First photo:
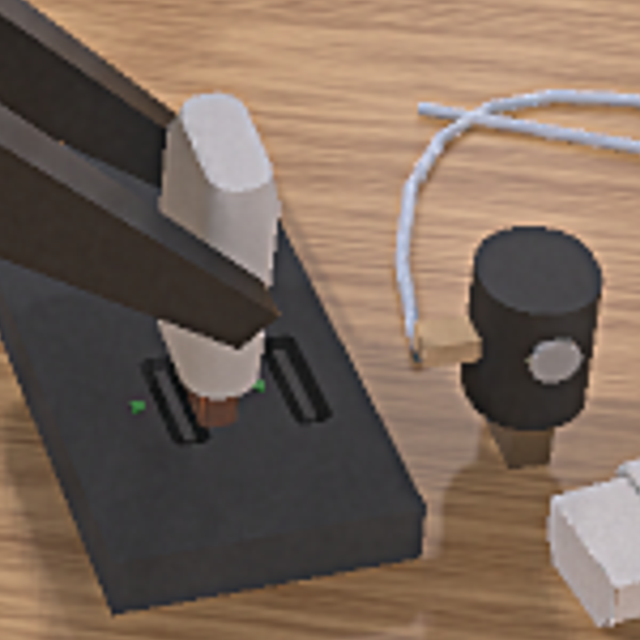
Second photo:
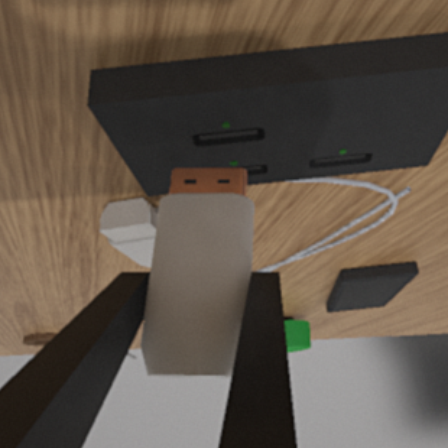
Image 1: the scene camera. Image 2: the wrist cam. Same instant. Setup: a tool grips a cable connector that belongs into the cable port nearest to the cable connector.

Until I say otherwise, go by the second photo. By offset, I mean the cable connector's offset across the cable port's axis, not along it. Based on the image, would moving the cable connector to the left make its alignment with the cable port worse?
Yes
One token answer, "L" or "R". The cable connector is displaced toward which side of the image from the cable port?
L
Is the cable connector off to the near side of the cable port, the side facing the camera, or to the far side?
far
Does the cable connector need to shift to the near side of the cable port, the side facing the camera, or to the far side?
near
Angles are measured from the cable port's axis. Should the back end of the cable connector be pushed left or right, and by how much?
Right, 6.6°
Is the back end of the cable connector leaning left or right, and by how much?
Left, 6.6°
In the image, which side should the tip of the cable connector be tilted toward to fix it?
Left
